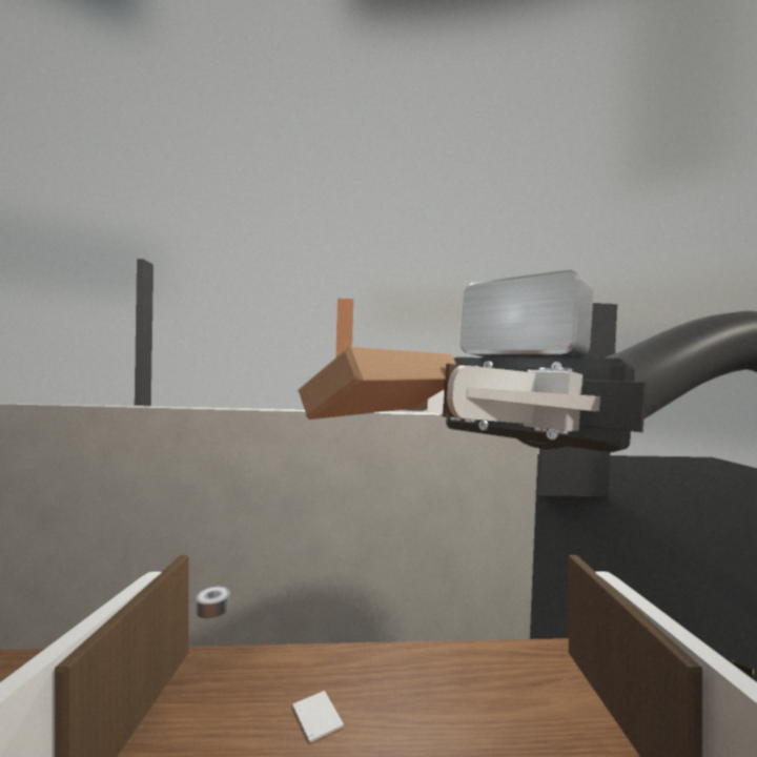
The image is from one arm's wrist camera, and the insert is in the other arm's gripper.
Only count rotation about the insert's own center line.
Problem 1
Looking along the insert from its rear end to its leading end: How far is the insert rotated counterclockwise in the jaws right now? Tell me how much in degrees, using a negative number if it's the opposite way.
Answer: -30
